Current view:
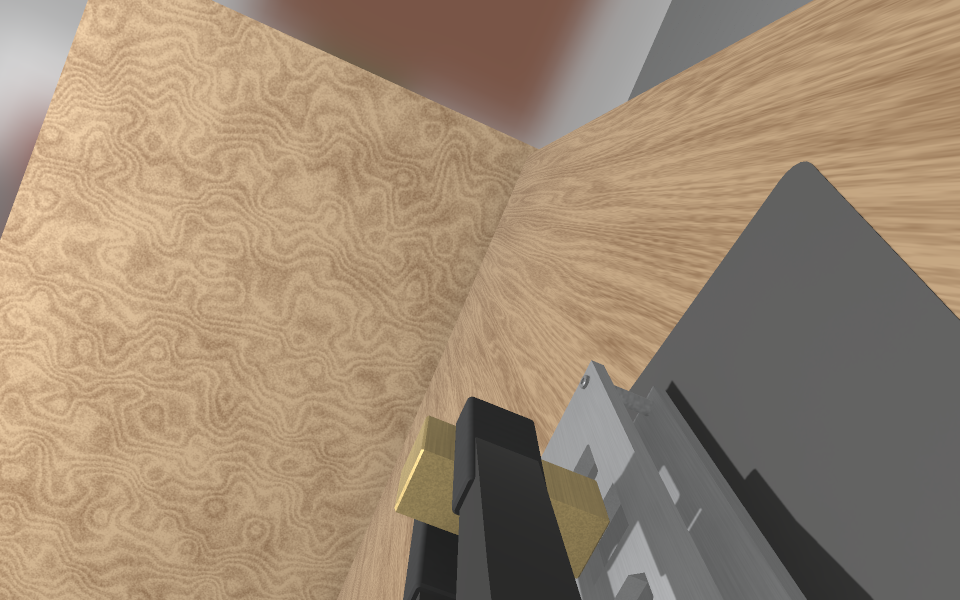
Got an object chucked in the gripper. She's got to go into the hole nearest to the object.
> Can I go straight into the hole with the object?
Yes. It's lined up and straight, so push it straight in.
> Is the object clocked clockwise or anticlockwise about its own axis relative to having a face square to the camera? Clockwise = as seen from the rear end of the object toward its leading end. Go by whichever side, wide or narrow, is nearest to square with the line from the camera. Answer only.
clockwise
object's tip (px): (589, 528)
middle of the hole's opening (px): (603, 532)
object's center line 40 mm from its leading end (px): (421, 464)
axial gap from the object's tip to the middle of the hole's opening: 3 mm
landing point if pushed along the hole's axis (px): (603, 534)
